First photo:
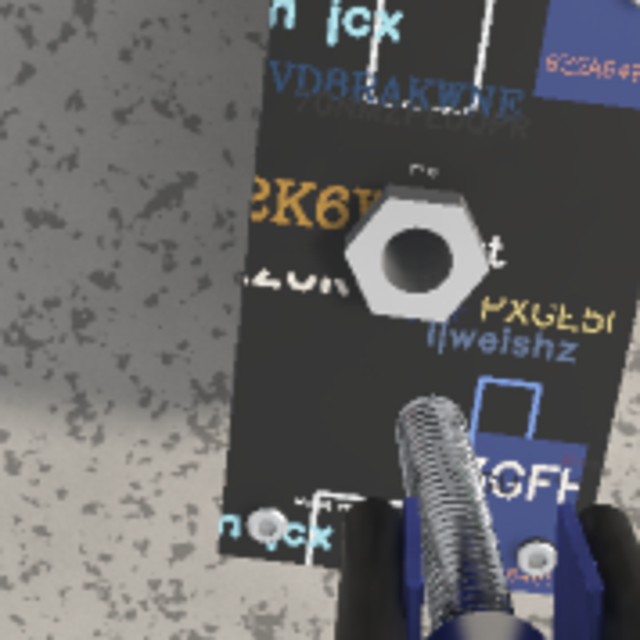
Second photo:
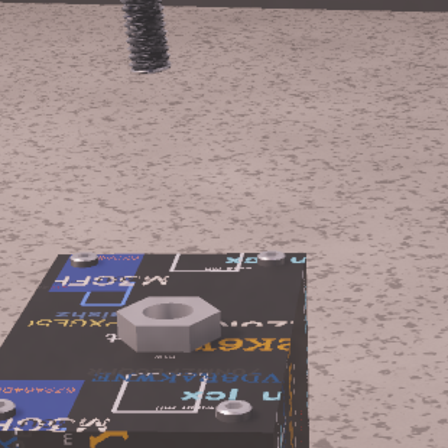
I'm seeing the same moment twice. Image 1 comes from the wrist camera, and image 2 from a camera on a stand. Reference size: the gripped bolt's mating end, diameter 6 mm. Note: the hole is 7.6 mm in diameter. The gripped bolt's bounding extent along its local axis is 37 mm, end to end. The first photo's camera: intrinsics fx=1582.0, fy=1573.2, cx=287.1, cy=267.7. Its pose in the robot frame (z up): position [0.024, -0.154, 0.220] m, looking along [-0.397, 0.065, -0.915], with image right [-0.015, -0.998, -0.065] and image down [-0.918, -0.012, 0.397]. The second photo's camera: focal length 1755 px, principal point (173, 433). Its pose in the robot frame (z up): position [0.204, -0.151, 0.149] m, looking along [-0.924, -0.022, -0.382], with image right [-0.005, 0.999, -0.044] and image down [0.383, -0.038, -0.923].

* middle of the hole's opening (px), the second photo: (168, 311)
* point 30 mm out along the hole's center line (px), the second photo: (158, 107)
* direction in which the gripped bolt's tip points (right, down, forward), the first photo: [-0.02, -0.40, 0.92]
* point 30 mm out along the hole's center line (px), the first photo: (420, 395)

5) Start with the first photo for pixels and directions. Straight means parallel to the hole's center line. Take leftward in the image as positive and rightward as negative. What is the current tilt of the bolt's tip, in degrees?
5°

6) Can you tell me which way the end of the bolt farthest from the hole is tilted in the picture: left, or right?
Right
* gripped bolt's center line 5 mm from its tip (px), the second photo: (146, 34)
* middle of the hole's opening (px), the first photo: (416, 261)
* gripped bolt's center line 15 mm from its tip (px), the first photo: (451, 520)
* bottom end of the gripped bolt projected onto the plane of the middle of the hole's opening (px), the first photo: (424, 260)

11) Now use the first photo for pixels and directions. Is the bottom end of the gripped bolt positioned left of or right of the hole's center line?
right

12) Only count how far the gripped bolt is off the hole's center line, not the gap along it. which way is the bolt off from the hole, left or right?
right
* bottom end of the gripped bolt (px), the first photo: (430, 424)
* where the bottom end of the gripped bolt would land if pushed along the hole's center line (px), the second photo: (162, 311)
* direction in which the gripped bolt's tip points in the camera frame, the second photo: [0.13, 0.92, 0.38]
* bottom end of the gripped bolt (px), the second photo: (151, 70)
